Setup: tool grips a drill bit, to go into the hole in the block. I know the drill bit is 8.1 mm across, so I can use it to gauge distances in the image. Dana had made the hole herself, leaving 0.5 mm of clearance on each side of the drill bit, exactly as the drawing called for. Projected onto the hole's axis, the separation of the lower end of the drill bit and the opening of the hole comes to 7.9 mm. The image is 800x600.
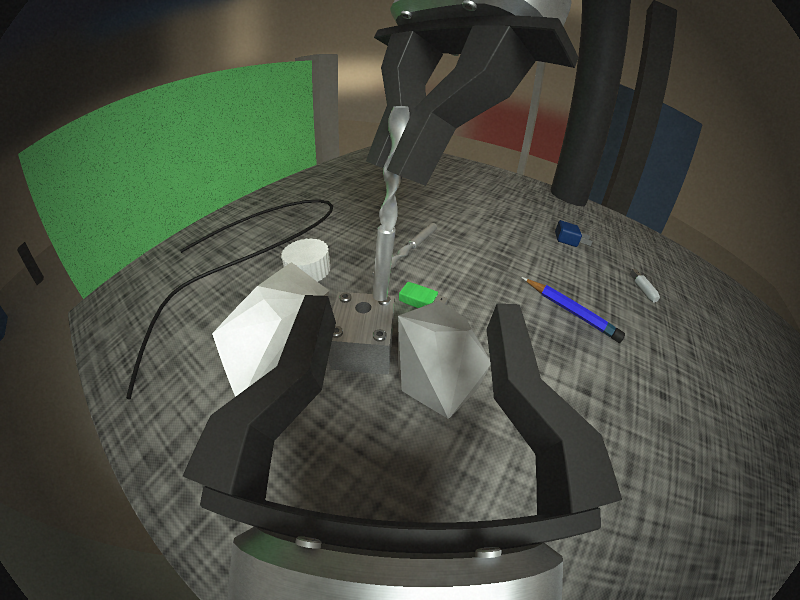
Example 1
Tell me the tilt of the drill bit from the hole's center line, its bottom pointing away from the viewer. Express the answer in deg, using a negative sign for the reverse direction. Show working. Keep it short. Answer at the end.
Bottom at [379, 296]
50 mm back along its center line: [388, 215]
If it were straight, that would be at [380, 213]
The difference has a component of 2.5 px toward the viewer
At about 1.02 px/mm, that's 2.5 / 1.02 = 2.5 mm
Its back end leans asin(2.5 / 50) = 3° that way, so its bottom points away from the viewer
Final answer: +3
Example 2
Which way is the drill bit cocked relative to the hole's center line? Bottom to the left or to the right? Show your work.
Bottom at [379, 296]
50 mm back along its center line: [388, 215]
If it were straight, that would be at [380, 213]
The difference has a component of 7.5 px to the right
At about 2.28 px/mm, that's 7.5 / 2.28 = 3.3 mm
Its back end leans asin(3.3 / 50) = 4° that way, so its bottom points to the left
Final answer: Left
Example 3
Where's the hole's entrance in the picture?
[363, 307]
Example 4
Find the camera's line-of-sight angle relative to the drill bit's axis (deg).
45°
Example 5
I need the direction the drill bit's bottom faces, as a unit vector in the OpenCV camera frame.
[-0.12, 0.70, 0.71]
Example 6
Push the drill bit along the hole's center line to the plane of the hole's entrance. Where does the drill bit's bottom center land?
[379, 307]
